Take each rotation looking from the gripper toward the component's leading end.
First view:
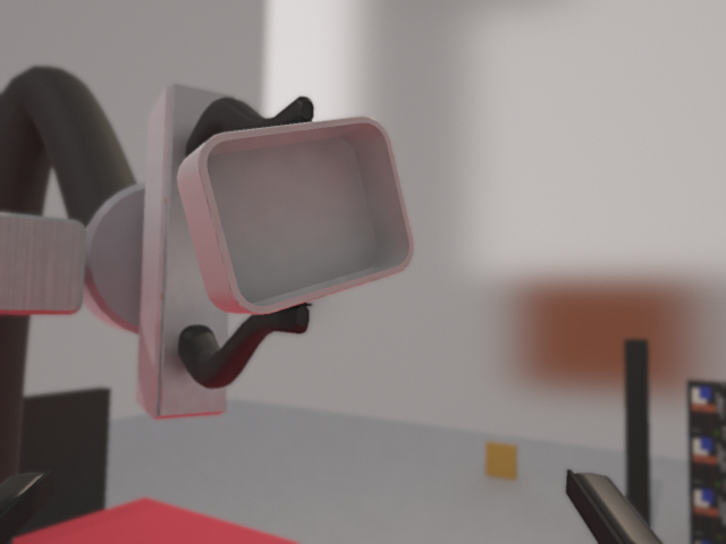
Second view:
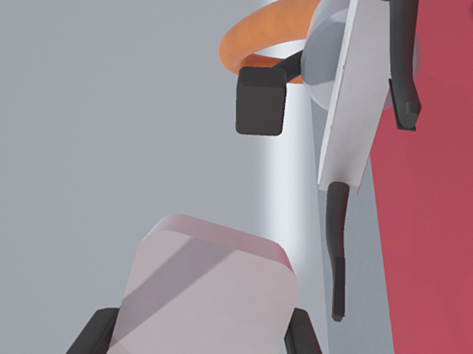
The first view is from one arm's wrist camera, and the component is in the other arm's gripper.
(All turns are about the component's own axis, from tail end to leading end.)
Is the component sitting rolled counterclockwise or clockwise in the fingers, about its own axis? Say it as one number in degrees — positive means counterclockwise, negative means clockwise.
-17
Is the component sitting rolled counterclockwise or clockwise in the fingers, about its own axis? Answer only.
clockwise
